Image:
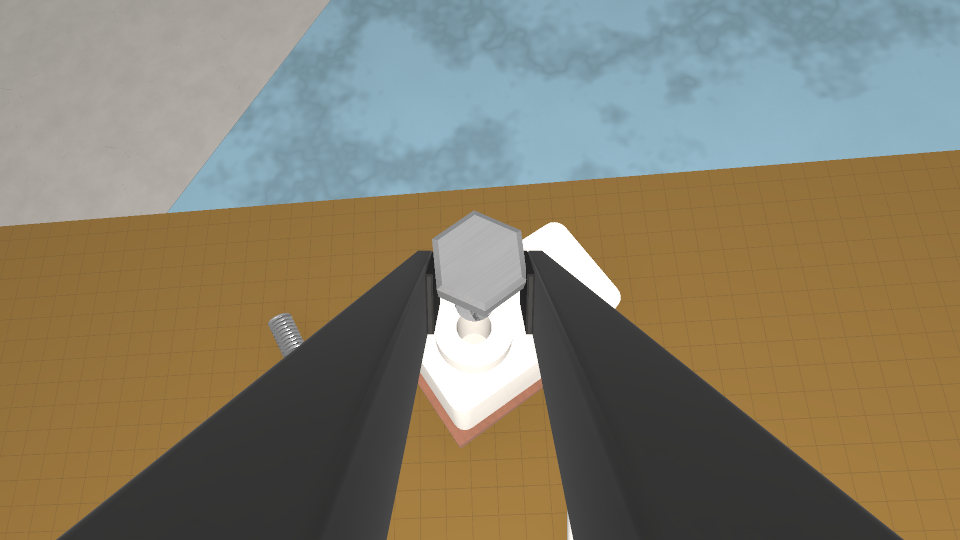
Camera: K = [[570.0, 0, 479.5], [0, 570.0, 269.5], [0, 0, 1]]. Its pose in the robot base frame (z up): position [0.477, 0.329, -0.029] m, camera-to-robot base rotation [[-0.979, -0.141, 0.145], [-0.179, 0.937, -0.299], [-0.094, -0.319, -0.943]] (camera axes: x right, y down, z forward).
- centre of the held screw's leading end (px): (474, 302)
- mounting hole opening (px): (474, 326)
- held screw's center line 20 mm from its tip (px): (476, 285)
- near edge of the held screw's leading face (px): (474, 321)
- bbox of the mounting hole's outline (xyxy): [456, 310, 491, 343]
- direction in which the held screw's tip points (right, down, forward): [-0.03, 0.23, 0.97]
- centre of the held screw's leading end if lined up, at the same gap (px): (474, 285)

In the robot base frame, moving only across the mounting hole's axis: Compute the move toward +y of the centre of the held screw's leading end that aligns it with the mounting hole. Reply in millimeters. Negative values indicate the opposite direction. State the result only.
-4.2

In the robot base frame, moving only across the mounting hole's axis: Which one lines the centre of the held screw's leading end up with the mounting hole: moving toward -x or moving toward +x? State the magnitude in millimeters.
0.9 mm +x

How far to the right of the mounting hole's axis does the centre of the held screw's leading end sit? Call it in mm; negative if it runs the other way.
0.1

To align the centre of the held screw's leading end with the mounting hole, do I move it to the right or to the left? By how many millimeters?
0.1 mm left

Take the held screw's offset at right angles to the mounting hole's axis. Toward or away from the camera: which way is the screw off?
Toward the camera

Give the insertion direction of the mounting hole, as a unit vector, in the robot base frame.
[0.09, 0.09, -0.99]

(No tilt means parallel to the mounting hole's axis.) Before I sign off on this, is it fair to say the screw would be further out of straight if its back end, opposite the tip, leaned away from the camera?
No

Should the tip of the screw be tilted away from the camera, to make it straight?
No

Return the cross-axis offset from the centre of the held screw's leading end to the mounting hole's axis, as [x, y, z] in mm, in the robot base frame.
[0.9, -4.2, -0.3]

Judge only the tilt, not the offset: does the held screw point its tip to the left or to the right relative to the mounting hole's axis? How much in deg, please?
1° left

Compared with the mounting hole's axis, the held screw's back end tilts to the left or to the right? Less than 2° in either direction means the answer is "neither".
neither
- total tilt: 10°
